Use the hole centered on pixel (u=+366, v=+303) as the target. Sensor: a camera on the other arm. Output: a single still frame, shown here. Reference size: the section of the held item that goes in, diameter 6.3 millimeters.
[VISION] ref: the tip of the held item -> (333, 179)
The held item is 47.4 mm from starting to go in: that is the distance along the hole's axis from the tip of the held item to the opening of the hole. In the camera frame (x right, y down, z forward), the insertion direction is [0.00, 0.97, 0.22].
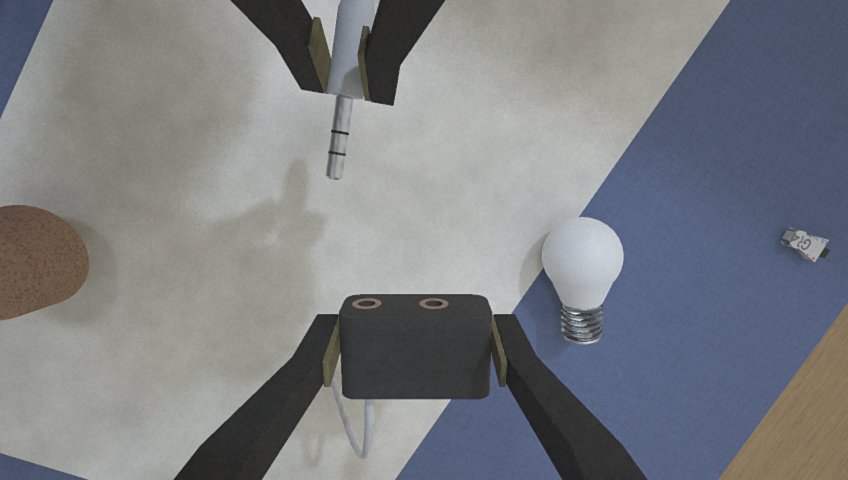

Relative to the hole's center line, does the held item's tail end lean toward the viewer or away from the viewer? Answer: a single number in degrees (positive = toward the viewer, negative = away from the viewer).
-1

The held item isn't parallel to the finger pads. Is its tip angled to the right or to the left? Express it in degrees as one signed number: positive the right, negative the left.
0

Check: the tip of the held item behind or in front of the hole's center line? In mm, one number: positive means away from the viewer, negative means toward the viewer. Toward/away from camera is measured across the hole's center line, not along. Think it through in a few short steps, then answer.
Tip at (333, 179), hole at (366, 303)
Gap along the axis ≈ 47.4 mm
Pushed straight in, it lands at (338, 301)
Its miss has a component of 3.9 px away from the viewer
Scale that way ≈ 0.89 px/mm
Offset = 3.9 / 0.89 = 4.4 mm
Answer: 4.4

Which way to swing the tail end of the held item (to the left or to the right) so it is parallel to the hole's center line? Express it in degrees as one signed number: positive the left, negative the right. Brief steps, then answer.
Tip at (333, 179)
50 mm back along its center line: (353, 37)
If it were straight, that would be at (327, 33)
The difference has a component of 25.6 px to the right
At about 2.92 px/mm, that's 25.6 / 2.92 = 8.8 mm
Its tail end leans asin(8.8 / 50) = 10° that way, so its tip points to the left
Answer: 10

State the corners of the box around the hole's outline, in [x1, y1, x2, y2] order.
[357, 300, 375, 306]

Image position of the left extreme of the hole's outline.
(357, 304)

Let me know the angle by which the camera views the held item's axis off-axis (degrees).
86°
